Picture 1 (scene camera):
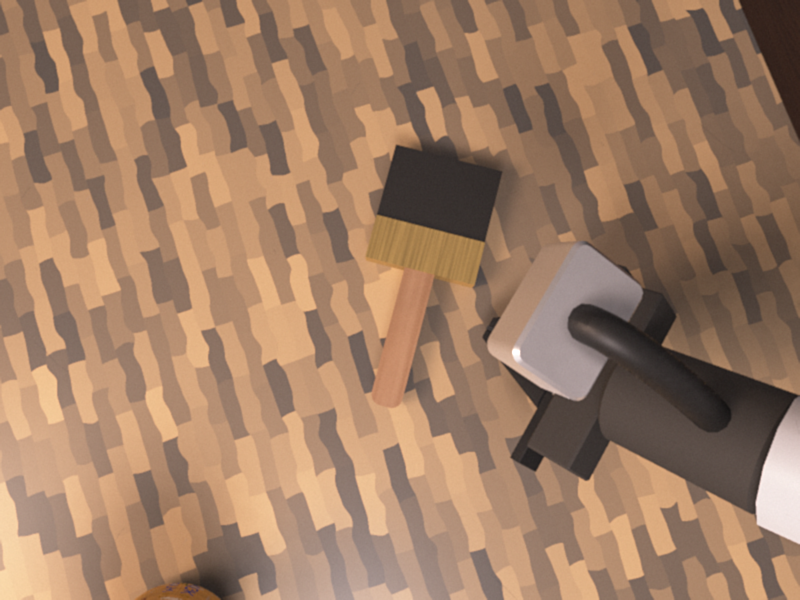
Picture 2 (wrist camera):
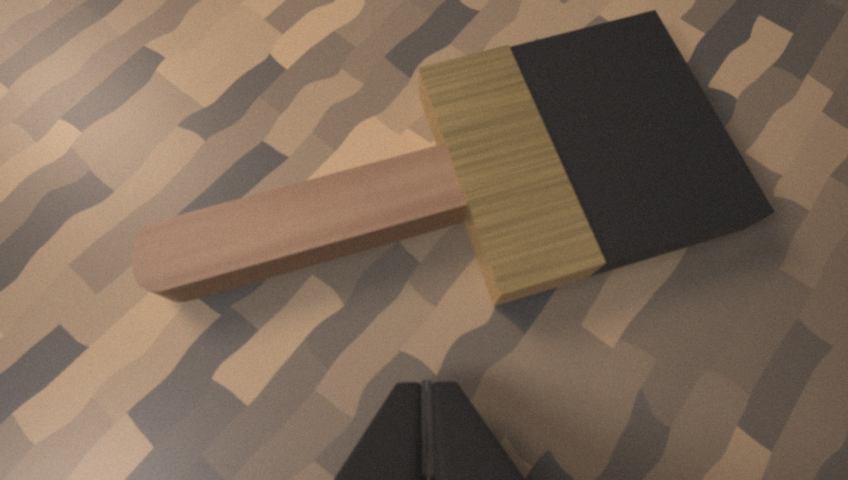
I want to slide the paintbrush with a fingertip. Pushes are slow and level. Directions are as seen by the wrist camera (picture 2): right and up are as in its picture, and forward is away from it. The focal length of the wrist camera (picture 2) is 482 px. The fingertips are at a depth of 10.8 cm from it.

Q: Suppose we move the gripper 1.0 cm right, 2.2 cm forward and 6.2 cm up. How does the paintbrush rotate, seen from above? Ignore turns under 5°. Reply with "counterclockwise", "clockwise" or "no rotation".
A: clockwise

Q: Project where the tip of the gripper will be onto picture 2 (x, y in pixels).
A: (464, 140)

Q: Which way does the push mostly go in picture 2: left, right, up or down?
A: up

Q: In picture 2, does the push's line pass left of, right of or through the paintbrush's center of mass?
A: Left of it

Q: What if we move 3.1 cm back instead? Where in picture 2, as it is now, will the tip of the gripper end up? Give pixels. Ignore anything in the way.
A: (427, 463)
